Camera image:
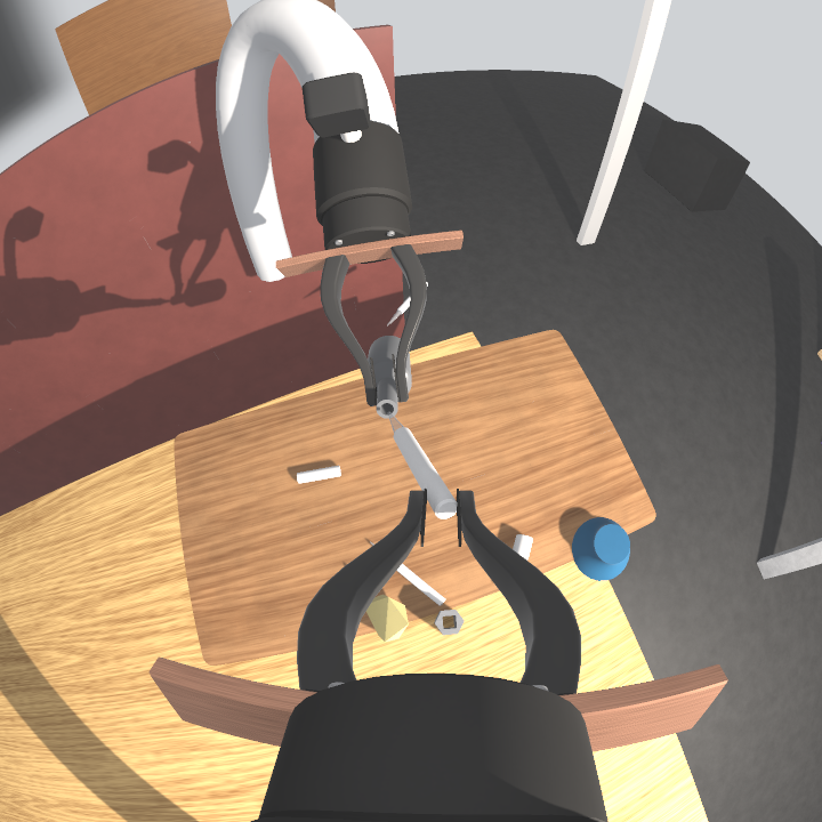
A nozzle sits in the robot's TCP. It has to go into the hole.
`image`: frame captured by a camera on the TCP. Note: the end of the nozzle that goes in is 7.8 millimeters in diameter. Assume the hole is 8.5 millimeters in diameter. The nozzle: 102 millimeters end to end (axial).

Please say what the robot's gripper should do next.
Swing the nozzle's tail end 13 deg left and 7 deg away from the camera, pivoting on its tip. Shift the nozzle 1 mm left and 1 mm away from the camera. Then guide it straight in.
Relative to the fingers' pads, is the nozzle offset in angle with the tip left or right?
left
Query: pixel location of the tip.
(388, 412)
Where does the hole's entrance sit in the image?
(387, 409)
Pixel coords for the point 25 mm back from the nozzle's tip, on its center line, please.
(399, 429)
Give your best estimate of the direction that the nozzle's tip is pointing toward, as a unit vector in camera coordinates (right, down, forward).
[-0.29, -0.39, 0.87]
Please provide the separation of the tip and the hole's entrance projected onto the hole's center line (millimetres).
5
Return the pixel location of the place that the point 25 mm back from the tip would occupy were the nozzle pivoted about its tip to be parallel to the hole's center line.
(388, 435)
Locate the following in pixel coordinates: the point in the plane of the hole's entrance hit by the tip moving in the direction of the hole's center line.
(388, 408)
